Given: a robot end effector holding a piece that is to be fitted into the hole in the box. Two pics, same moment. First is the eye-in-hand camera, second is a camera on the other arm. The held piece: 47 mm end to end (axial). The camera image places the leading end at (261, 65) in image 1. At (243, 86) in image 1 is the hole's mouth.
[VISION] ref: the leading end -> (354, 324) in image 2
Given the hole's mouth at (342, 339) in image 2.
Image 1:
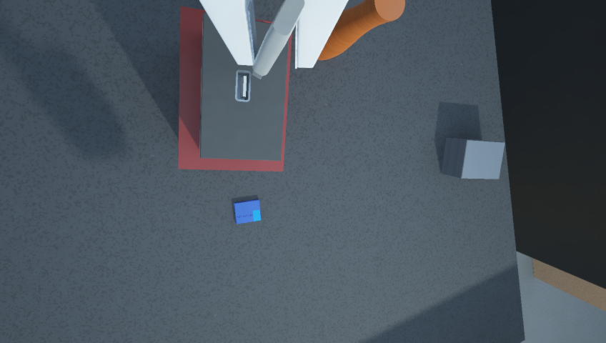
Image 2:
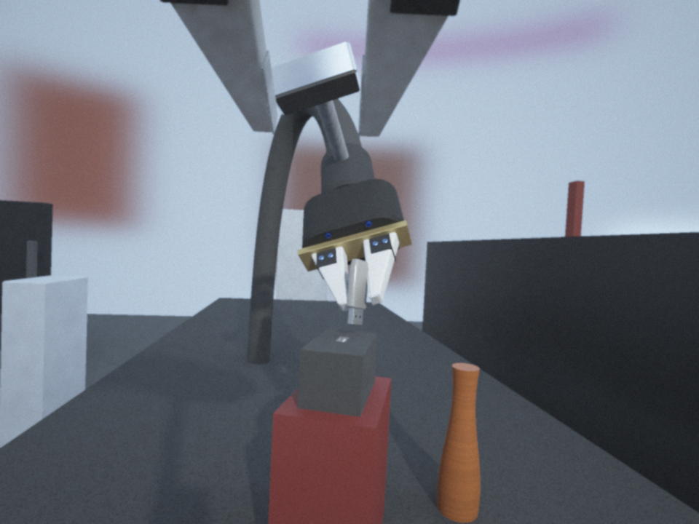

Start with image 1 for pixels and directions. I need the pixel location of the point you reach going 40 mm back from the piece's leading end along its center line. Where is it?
(283, 24)
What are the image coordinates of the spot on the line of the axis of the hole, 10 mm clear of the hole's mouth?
(246, 84)
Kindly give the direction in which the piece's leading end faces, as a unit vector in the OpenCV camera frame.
[-0.31, 0.03, 0.95]
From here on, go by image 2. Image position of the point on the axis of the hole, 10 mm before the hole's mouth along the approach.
(343, 325)
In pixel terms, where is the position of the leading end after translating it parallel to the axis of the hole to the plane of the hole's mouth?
(354, 337)
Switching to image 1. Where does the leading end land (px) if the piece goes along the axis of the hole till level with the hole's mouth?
(258, 68)
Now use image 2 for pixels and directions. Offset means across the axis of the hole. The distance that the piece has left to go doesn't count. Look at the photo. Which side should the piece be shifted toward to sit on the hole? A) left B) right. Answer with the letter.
A
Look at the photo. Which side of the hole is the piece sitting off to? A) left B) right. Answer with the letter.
B
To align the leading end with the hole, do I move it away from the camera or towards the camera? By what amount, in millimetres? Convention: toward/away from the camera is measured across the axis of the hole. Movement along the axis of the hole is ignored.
Towards, 7.3 mm
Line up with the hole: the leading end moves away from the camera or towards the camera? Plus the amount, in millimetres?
Towards, 7.3 mm
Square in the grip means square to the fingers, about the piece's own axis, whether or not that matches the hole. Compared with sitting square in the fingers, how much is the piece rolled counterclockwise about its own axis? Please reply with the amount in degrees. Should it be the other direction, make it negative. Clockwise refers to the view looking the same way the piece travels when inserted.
-24
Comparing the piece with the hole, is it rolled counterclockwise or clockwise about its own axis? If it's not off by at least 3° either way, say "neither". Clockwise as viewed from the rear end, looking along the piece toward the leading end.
Clockwise
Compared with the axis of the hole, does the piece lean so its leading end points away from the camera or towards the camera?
Towards
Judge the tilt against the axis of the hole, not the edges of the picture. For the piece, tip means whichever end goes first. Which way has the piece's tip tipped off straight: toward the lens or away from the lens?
Toward the lens, by 12°.
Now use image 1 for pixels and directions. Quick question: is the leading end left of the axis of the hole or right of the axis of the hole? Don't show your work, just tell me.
Right
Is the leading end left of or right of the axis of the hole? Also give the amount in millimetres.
Right, 7.4 mm
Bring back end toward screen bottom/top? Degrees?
Toward screen bottom, 12°
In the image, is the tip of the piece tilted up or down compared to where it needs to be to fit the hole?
down
